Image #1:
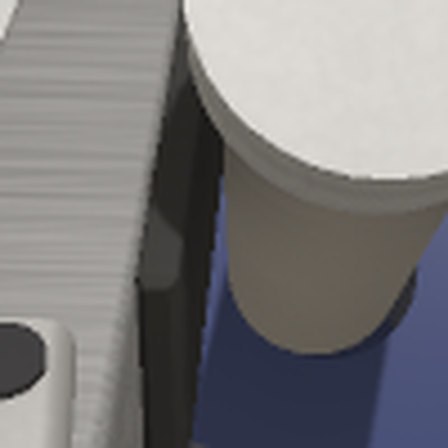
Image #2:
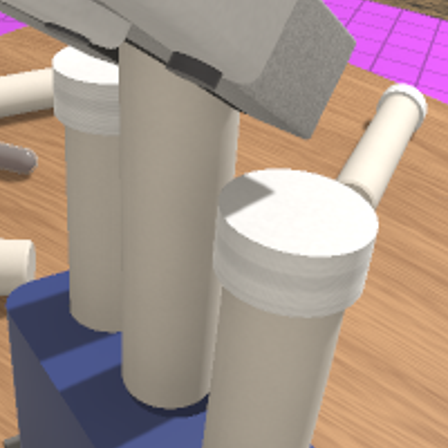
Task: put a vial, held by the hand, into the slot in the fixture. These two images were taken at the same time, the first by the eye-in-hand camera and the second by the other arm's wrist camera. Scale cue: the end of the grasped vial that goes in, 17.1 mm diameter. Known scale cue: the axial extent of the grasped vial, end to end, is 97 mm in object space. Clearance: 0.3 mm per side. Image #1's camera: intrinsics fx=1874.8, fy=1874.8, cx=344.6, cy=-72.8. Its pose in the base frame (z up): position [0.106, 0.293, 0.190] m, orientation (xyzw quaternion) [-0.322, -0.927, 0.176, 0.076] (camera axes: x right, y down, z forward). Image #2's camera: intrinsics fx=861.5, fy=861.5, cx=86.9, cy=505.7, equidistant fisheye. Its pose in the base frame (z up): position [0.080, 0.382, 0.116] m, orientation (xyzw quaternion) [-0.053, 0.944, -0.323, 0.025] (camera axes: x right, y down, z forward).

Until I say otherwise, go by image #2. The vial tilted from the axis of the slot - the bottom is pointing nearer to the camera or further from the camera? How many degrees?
3.5 degrees further
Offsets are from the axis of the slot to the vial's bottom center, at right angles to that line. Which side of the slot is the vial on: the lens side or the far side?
the far side
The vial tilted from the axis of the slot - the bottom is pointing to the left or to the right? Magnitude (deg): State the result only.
0.9 degrees right
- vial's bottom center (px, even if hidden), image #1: (314, 267)
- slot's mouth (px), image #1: (329, 268)
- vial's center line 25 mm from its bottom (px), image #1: (325, 224)
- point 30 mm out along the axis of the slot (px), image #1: (336, 195)
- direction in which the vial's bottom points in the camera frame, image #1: [-0.05, 0.32, 0.95]
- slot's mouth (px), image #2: (173, 383)
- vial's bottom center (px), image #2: (168, 377)
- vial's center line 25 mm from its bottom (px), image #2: (173, 274)
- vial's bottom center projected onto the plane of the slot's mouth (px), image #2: (167, 379)
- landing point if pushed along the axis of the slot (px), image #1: (314, 268)
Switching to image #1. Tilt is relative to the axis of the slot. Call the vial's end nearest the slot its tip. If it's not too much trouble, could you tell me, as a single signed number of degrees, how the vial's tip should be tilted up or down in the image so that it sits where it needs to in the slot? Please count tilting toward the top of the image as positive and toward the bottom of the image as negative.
-3.3°
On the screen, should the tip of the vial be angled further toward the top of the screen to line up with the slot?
No
